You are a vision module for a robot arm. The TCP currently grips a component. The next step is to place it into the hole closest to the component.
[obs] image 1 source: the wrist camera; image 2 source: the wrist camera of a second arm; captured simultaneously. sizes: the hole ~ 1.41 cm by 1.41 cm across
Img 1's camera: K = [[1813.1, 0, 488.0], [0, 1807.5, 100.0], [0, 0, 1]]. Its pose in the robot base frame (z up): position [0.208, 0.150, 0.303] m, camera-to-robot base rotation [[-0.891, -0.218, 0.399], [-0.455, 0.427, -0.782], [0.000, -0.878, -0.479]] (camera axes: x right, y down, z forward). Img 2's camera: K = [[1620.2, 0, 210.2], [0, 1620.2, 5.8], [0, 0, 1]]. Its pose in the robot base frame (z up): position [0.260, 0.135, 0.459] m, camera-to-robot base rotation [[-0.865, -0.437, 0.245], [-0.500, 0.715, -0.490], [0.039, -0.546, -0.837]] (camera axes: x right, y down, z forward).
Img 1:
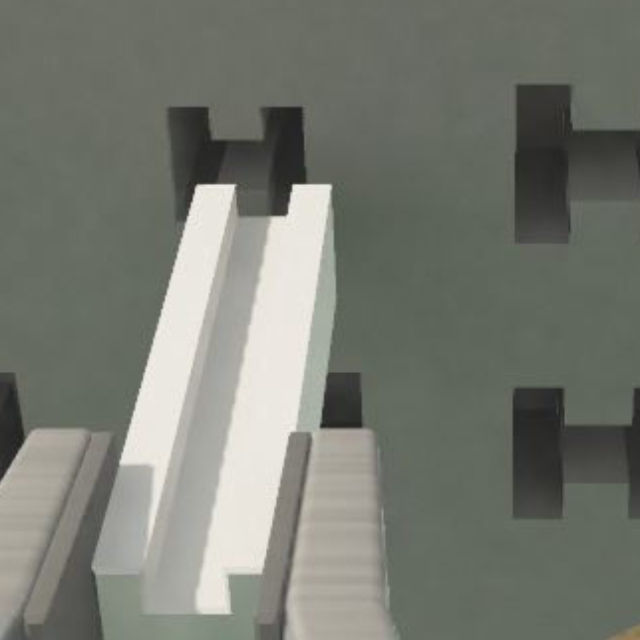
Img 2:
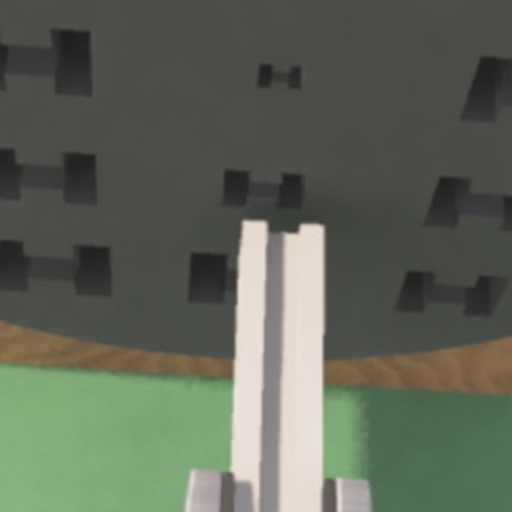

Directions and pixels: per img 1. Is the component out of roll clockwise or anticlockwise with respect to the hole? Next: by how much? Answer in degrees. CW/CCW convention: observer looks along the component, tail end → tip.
0 degrees
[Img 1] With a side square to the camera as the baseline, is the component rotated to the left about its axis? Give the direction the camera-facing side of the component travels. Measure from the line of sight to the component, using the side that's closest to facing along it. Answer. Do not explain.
yes
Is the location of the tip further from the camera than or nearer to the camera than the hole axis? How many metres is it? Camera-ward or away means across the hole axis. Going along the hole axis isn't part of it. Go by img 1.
0.0040 m further
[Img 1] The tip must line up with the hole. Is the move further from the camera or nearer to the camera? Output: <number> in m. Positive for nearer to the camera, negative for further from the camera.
0.0040
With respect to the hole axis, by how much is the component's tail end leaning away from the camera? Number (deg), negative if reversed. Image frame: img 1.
-1
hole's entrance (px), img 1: (238, 166)
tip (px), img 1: (268, 239)
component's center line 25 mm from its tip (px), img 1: (240, 382)
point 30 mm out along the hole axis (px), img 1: (199, 333)
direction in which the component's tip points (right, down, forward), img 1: [0.00, -0.46, 0.89]
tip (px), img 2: (280, 239)
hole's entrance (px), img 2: (263, 191)
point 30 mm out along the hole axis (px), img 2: (257, 354)
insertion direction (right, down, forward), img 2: [0.05, -0.84, 0.55]
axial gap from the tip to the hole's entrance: 0.0067 m
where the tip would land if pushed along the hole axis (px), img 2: (281, 205)
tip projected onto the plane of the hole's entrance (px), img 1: (274, 205)
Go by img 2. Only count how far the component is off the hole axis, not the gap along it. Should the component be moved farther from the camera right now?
No
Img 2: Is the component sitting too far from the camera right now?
Yes
